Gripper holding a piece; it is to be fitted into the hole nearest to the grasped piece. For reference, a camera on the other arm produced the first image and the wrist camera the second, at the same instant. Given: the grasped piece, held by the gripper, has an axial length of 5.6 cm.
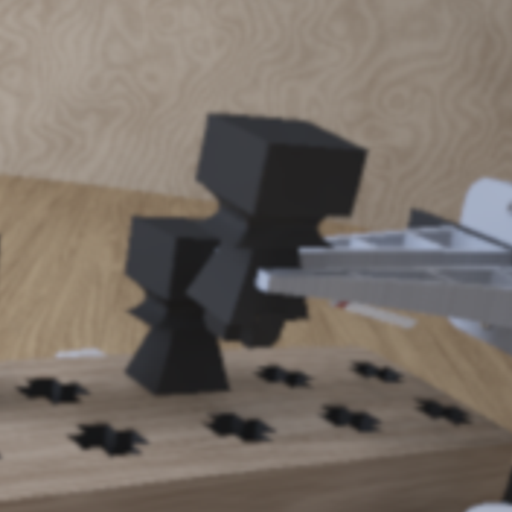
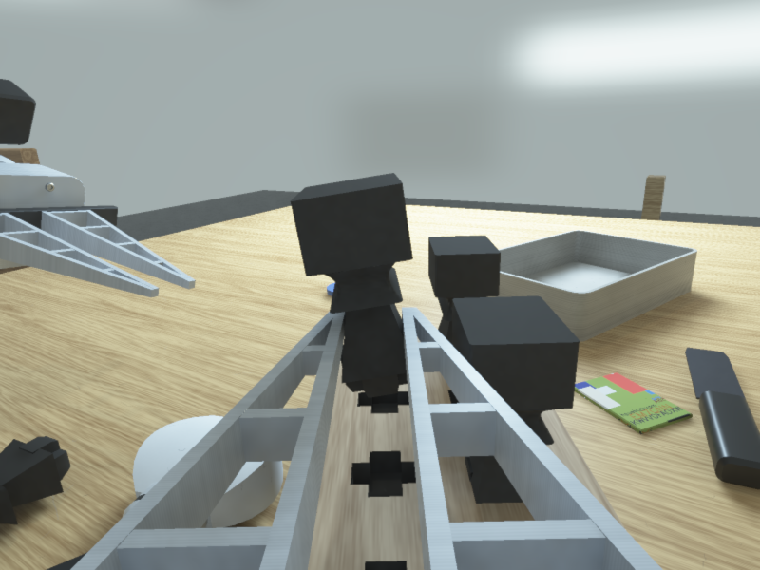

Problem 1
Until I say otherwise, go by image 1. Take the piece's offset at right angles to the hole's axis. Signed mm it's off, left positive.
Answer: 4.0 mm
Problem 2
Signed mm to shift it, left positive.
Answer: -4.0 mm
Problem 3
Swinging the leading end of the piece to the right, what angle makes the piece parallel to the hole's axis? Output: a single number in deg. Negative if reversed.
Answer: 3
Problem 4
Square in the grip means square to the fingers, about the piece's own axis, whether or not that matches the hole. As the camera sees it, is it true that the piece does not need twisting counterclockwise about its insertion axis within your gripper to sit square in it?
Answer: Yes
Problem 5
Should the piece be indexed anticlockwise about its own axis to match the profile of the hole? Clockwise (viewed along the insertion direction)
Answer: No
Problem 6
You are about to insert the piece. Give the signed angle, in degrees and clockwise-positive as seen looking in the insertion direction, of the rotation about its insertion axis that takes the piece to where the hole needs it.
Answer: +2°
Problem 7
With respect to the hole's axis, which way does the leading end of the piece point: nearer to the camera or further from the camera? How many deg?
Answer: 6° further
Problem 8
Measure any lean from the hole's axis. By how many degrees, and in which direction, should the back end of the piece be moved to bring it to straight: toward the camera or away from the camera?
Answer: 6°, away from the camera
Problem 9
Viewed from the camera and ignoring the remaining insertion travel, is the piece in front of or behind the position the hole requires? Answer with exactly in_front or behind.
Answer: in_front
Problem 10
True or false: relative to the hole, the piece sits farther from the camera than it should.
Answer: False
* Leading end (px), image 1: [241, 334]
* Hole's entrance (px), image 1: [239, 427]
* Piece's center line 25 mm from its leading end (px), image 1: [262, 245]
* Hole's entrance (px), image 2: [385, 472]
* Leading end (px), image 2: [381, 381]
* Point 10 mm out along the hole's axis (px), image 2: [384, 443]
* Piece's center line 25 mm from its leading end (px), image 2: [367, 298]
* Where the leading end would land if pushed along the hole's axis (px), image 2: [384, 461]
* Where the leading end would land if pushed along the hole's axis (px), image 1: [224, 428]
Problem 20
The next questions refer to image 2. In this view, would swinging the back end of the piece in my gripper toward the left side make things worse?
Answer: Yes
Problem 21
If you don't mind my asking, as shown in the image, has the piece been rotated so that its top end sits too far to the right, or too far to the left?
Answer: Its top end sits 7° too far to the left.
